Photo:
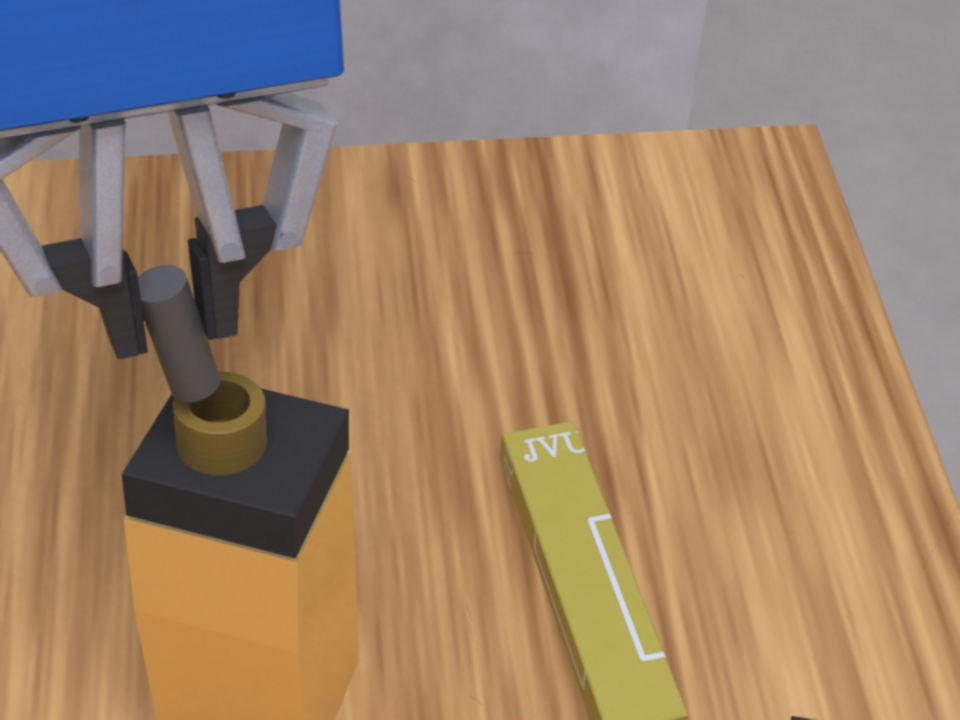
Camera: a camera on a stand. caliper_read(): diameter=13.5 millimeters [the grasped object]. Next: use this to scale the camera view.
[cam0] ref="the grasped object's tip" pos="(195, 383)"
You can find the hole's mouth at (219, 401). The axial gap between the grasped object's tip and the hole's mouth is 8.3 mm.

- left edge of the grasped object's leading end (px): (170, 388)
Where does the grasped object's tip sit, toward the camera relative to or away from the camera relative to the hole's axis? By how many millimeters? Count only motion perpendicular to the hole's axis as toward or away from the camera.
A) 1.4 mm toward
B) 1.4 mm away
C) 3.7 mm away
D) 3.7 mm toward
A
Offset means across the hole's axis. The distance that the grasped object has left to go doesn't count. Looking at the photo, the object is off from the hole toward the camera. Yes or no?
Yes
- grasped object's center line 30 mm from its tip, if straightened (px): (189, 295)
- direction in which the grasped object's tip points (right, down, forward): [0.13, 0.70, 0.70]
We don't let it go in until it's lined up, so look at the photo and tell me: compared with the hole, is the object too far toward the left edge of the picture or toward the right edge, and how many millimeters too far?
Toward the left edge, 5.9 mm
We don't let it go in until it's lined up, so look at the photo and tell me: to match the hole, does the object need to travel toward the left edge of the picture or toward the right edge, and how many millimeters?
Toward the right edge, 5.9 mm
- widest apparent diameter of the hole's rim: 62 px
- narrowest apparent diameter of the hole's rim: 42 px
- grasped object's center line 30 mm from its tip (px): (165, 300)
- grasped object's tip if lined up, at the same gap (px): (217, 378)
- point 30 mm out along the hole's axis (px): (214, 315)
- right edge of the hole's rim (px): (250, 399)
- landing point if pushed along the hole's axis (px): (196, 406)
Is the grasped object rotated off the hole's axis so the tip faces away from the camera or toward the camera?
away
